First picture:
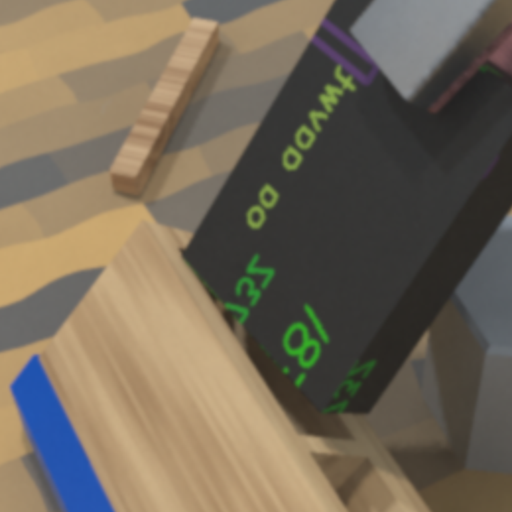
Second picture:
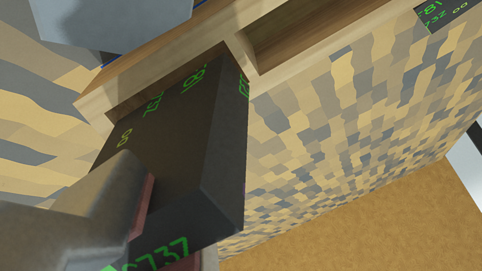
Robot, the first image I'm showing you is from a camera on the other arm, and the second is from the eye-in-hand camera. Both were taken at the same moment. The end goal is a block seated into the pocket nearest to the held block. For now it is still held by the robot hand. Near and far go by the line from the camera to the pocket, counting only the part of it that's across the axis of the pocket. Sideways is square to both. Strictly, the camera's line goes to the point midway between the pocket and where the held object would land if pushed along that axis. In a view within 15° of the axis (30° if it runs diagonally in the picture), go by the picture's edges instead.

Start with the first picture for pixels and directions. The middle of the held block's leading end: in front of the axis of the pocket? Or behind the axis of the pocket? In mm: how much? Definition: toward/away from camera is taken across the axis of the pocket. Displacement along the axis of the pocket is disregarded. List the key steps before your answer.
The first picture: leading end at [270, 333], pocket at [263, 340]
The second picture: leading end at [181, 103], pocket at [176, 97]
Let g be the gap along the axis, d the offset away from the first picture's camera, and s the offset to the right in the first picture
s ≈ 0.1 mm
In the first picture it looks 1.9 mm out along the axis: 0.91 g + 0.41 d = 1.9
In the second picture it looks 2.3 mm across the axis (right is positive): -1.0 d + 0.08 s = 2.3
Solving: g = 3.1 mm, d = -2.3 mm
Final answer: In front, 2.3 mm
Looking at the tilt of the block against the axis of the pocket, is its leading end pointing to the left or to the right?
Right
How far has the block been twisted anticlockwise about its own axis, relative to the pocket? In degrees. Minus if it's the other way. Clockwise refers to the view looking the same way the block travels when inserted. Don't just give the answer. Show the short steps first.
Across its leading end, its midline runs from [205, 262] to [343, 413]
Matched to the pocket, that would run from [209, 263] to [338, 413]
So it's rolled about 3° anticlockwise
Final answer: 3
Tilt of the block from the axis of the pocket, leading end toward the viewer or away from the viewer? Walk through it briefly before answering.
If it were straight, the block would be seen about 66° from end-on
It's seen about 68° from end-on
Its back end leans 68 - 66 = 2° away from the viewer, so its leading end points toward the viewer
Final answer: Toward
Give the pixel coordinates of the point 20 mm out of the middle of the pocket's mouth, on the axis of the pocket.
[324, 267]
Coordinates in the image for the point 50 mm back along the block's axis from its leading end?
[407, 120]
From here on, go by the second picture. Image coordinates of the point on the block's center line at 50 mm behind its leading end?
[149, 200]
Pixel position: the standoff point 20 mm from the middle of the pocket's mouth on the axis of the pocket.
[169, 122]
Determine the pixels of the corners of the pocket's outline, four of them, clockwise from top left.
[103, 113], [223, 39], [250, 82], [134, 149]
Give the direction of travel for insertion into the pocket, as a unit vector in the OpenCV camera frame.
[-0.04, -0.47, 0.88]
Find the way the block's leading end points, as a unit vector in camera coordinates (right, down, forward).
[0.03, -0.55, 0.83]
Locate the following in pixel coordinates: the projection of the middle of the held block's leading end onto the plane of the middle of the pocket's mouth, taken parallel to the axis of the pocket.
[182, 99]
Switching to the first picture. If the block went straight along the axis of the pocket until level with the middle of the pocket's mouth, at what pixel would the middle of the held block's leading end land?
[260, 344]
